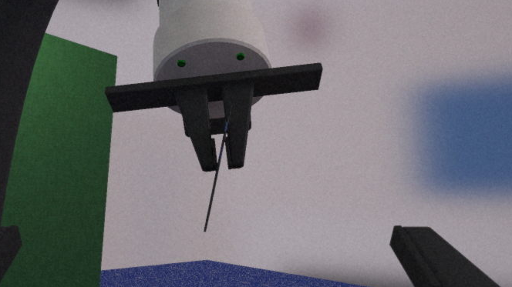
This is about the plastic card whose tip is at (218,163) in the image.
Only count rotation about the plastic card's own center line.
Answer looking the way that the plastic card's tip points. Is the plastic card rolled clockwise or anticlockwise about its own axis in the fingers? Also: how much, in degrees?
17.8 deg anticlockwise
